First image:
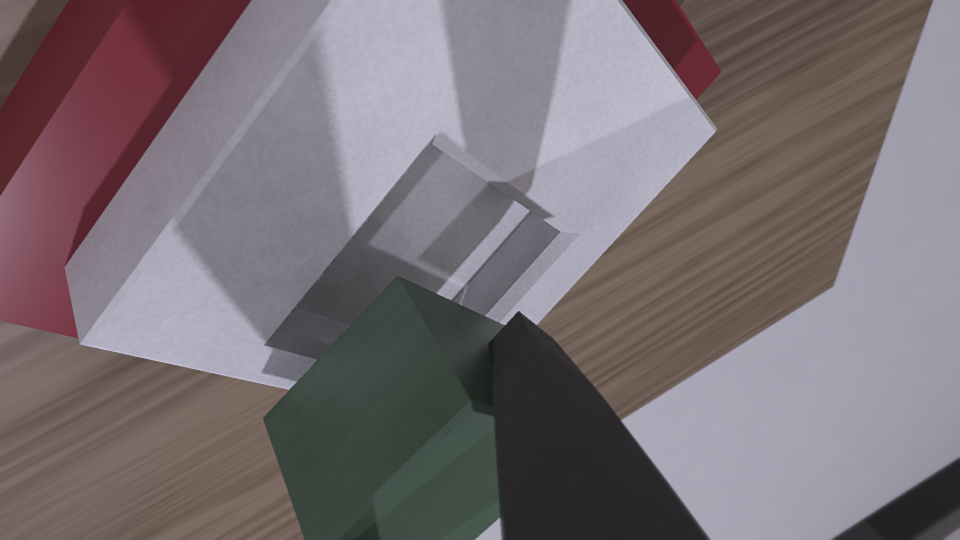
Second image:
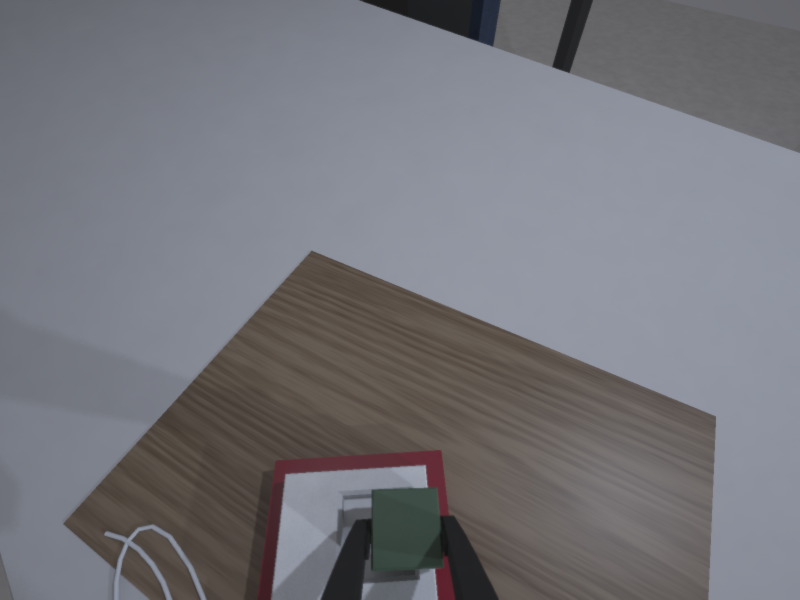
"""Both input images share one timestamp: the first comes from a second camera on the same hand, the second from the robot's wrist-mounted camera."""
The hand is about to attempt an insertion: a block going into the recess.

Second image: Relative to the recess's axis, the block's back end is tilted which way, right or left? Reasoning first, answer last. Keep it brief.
Leading end at (403, 531)
20 mm back along its center line: (405, 527)
If it were straight, that would be at (403, 527)
The difference has a component of 2.3 px right
At about 2.24 px/mm, that's 2.3 / 2.24 = 1.0 mm
Its back end leans asin(1.0 / 20) = 3° that way, so its leading end points left
=> right
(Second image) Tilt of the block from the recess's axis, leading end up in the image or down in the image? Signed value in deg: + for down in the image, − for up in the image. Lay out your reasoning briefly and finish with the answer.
Leading end at (403, 531)
20 mm back along its center line: (405, 527)
If it were straight, that would be at (403, 527)
The difference has a component of 0.2 px up in the image
At about 2.61 px/mm, that's 0.2 / 2.61 = 0.1 mm
Its back end leans asin(0.1 / 20) = 0° that way
=> 0
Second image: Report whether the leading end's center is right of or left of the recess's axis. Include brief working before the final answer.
Leading end at (403, 531), recess at (376, 532)
Gap along the axis ≈ 5.7 mm
Pushed straight in, it lands at (403, 532)
Its miss has a component of 27.2 px right
Scale that way ≈ 1.99 px/mm
Offset = 27.2 / 1.99 = 13.7 mm
=> right
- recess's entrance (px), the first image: (436, 284)
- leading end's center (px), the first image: (396, 367)
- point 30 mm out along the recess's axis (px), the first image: (536, 422)
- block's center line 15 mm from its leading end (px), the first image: (435, 441)
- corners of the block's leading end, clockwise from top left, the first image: (395, 277), (507, 328), (396, 436), (268, 411)
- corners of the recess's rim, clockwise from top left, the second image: (341, 495), (409, 490), (415, 574), (339, 580)
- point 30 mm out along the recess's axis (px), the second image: (372, 526)
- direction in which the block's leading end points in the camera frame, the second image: [-0.04, 0.59, 0.80]
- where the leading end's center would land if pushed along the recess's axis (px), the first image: (381, 343)
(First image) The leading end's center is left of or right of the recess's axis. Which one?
left
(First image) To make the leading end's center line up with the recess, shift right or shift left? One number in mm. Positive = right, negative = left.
+12.8
